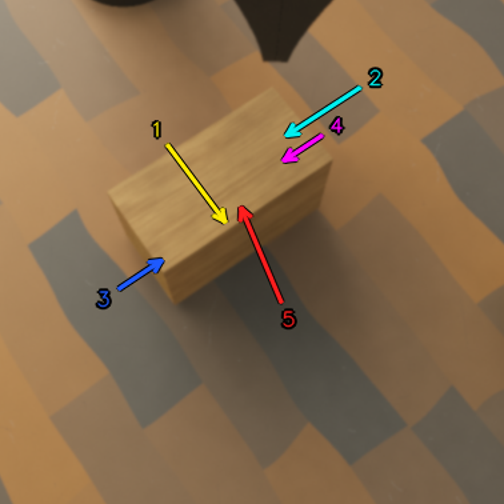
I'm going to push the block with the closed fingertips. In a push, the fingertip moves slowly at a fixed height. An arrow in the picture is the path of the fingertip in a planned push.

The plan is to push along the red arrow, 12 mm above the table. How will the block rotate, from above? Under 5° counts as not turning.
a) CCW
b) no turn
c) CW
a
